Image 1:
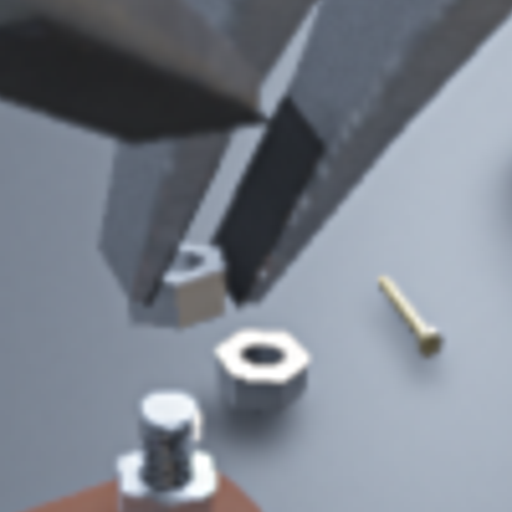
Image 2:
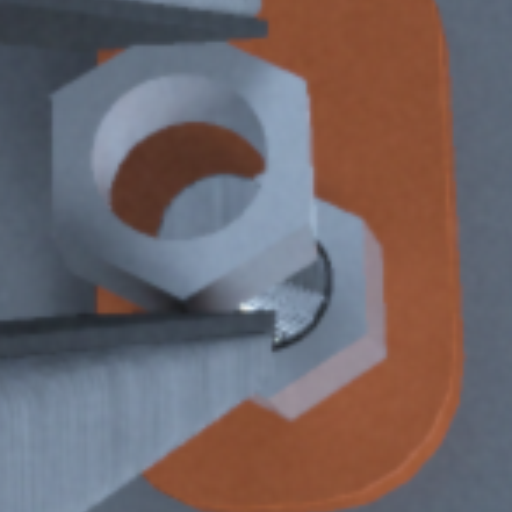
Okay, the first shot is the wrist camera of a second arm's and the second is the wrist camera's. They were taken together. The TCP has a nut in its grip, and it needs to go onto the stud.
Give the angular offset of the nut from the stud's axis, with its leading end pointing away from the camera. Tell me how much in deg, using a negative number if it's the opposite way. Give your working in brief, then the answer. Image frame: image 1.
Leading end at [176, 309]
10 mm back along its center line: [171, 253]
If it were straight, that would be at [178, 257]
The difference has a component of 3.9 px farther from the camera
At about 2.95 px/mm, that's 3.9 / 2.95 = 1.3 mm
Its top leans asin(1.3 / 10) = 7° that way, so its leading end points closer to the camera
=> -7
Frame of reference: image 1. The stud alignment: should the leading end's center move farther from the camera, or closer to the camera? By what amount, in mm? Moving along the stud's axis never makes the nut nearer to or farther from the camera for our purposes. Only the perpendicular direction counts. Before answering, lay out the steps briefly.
Image 1: leading end at [176, 309], stud at [168, 407]
Image 2: leading end at [191, 200], stud at [220, 235]
Let g be the gap along the axis, d the offset away from image 1's camera, and s the offset to the right in image 1
s ≈ 0.9 mm
In image 1 it looks 16.5 mm out along the axis: 0.83 g + 0.56 d = 16.5
In image 2 it looks 3.0 mm out along the axis: 0.37 g - 0.89 d - 0.28 s = 3.0
Solving: g = 17.5 mm, d = 3.6 mm
=> 3.6 mm closer
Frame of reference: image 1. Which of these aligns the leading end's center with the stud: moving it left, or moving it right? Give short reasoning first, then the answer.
Leading end at [176, 309], stud at [168, 407]
Gap along the axis ≈ 17.5 mm
Pushed straight on, it lands at [174, 396]
Its miss has a component of 5.4 px right
Scale that way ≈ 5.75 px/mm
Offset = 5.4 / 5.75 = 0.9 mm
=> Left
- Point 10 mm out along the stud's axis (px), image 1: [169, 358]
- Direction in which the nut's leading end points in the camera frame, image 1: [0.06, 0.87, 0.50]
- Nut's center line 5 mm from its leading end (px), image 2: [184, 175]
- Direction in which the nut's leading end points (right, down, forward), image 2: [0.07, 0.31, 0.95]
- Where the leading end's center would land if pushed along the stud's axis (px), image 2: [254, 269]
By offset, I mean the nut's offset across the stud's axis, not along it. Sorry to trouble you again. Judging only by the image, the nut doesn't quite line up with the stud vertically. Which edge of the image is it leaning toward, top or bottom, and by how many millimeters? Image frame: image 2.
Bottom, 2.7 mm
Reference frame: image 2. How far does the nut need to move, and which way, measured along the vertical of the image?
2.7 mm toward the top
